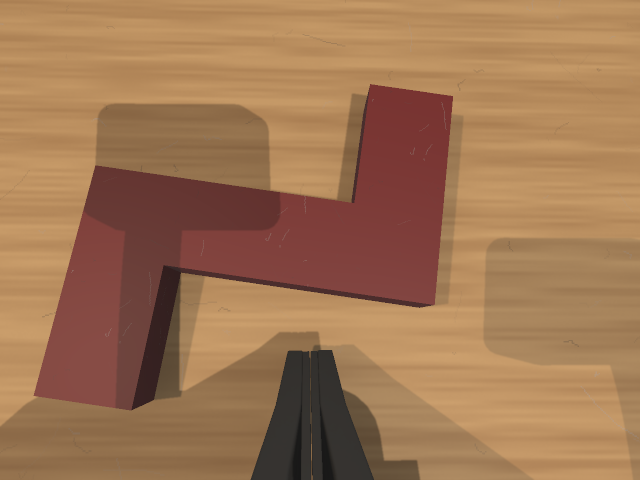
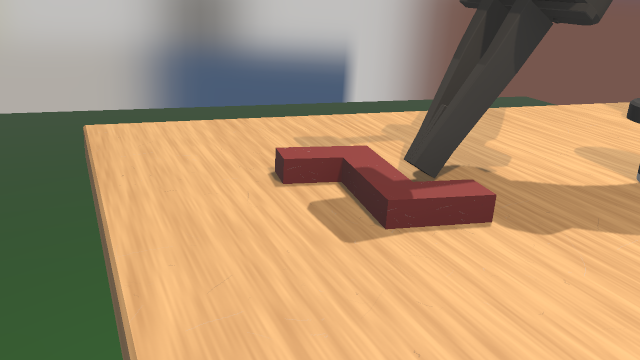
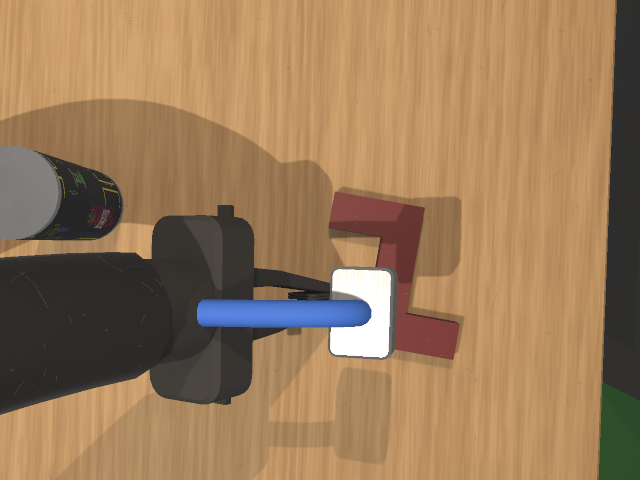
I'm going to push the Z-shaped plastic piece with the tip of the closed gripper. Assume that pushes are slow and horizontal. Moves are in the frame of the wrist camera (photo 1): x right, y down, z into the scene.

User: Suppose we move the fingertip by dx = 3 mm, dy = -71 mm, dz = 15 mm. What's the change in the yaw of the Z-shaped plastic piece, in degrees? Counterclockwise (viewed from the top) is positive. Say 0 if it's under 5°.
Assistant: 41

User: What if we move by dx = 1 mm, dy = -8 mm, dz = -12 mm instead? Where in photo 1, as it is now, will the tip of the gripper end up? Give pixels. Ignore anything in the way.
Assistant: [314, 367]
